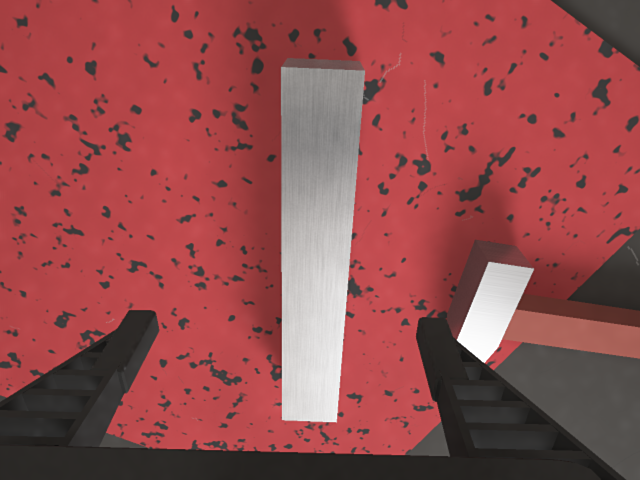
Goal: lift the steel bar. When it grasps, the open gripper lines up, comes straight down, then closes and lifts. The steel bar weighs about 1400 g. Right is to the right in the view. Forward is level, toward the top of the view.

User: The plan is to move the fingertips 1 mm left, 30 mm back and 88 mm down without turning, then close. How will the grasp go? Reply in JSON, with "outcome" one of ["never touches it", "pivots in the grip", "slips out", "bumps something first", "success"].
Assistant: {"outcome": "success"}

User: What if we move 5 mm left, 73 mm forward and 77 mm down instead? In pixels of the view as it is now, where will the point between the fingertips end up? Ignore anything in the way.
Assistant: (282, 44)

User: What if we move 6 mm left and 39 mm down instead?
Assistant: (279, 259)

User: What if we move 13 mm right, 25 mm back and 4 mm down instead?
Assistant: (329, 374)

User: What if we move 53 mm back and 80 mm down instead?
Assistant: (303, 306)

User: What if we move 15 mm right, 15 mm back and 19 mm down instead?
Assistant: (333, 323)

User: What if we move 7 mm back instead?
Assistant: (288, 341)

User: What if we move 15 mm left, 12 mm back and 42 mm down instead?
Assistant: (260, 281)

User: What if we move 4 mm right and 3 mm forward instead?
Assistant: (301, 315)
